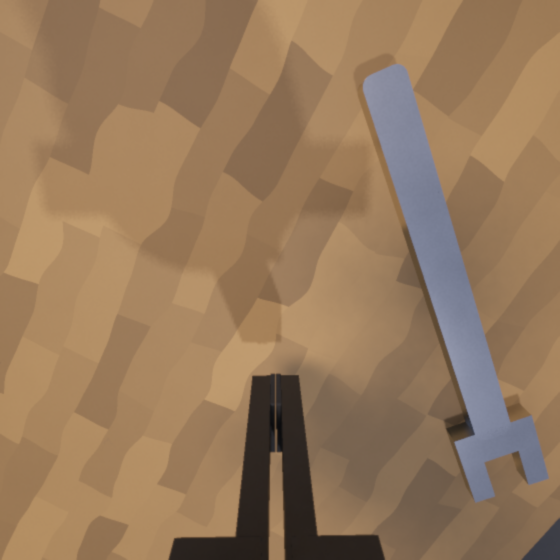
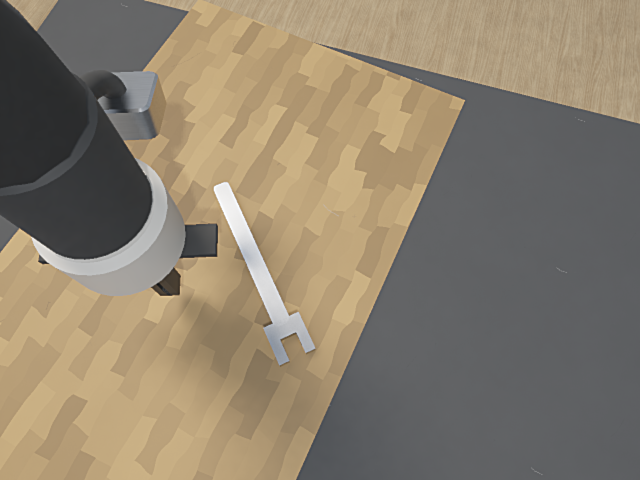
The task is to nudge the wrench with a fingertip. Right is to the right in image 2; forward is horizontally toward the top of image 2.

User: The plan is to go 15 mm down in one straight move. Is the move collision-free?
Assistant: Yes
